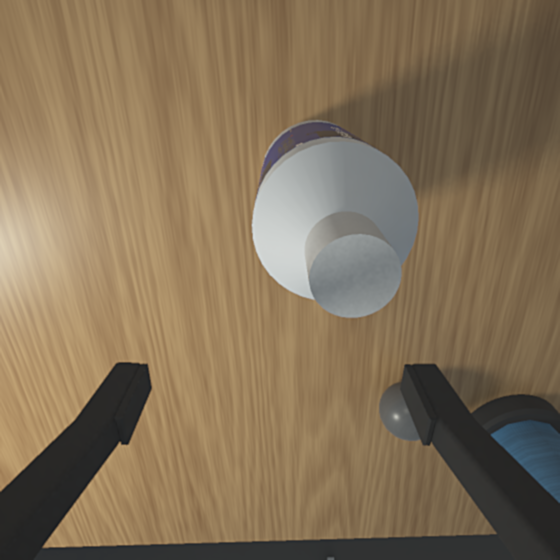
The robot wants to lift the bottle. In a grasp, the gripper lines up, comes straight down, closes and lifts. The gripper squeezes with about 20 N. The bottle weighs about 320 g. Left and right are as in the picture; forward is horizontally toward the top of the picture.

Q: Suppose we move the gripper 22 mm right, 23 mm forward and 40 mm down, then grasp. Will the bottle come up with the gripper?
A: Yes

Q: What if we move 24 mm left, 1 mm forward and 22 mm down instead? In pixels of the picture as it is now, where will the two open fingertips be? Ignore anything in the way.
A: (98, 331) and (313, 332)

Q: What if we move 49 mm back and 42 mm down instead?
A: (193, 401) and (360, 401)

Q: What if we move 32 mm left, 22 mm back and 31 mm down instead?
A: (100, 368) and (290, 368)

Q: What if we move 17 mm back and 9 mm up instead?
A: (150, 439) and (402, 440)
